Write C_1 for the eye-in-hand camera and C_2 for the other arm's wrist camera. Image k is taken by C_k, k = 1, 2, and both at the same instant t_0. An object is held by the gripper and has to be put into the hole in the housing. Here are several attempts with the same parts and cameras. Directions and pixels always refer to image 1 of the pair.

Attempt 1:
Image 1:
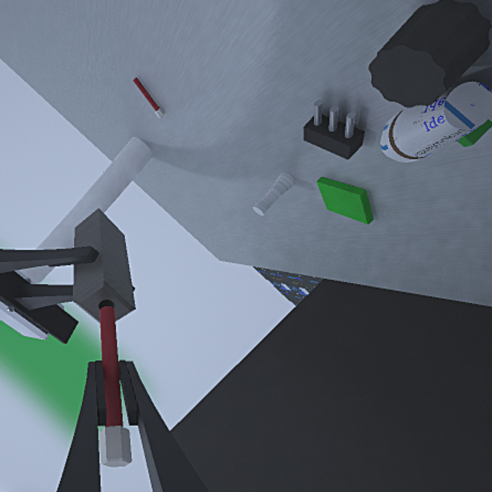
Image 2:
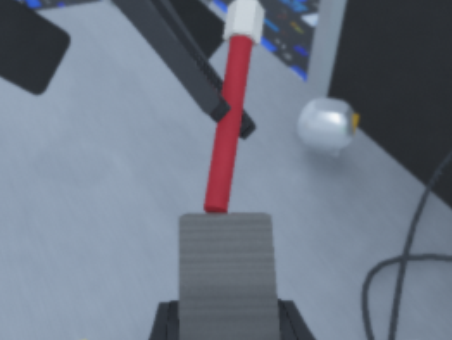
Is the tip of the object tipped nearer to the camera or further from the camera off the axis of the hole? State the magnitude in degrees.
13° nearer
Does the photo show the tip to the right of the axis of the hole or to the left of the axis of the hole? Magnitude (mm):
0.1 mm right
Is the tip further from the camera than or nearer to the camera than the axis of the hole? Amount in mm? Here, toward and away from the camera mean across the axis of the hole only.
1.8 mm nearer
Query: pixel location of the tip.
(107, 309)

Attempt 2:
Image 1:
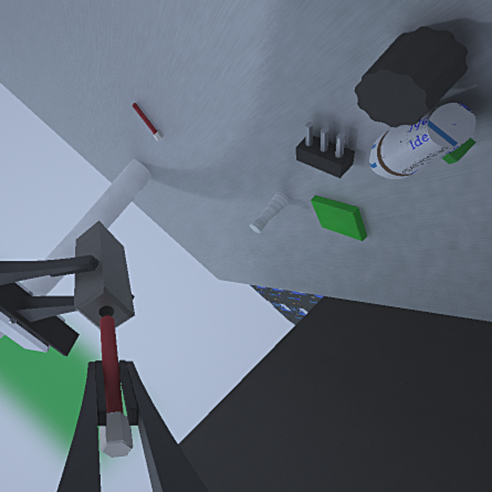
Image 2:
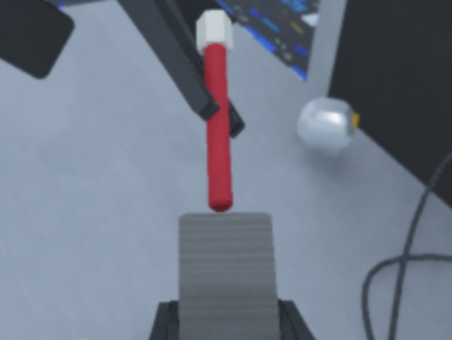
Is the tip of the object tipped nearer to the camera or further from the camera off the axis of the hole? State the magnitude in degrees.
0°
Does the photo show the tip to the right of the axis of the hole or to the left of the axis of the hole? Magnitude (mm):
0.0 mm
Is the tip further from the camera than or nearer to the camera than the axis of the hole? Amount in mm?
0.0 mm
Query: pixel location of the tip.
(107, 320)

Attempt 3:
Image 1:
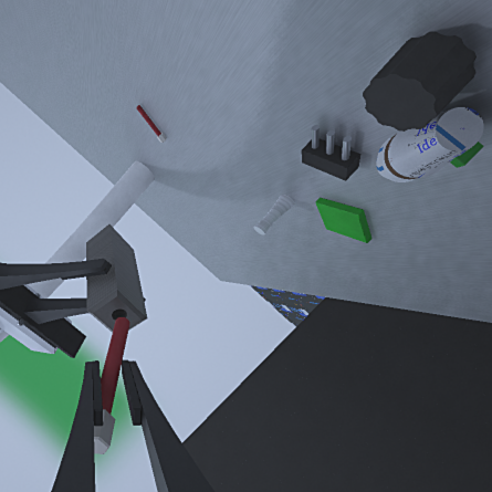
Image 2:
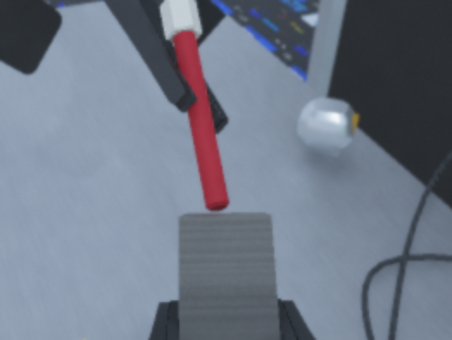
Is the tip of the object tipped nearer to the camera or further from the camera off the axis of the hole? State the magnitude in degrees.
3° further
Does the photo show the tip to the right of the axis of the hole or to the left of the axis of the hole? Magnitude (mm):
1.1 mm right
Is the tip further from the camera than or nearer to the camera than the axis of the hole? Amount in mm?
1.3 mm nearer
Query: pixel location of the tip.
(122, 321)
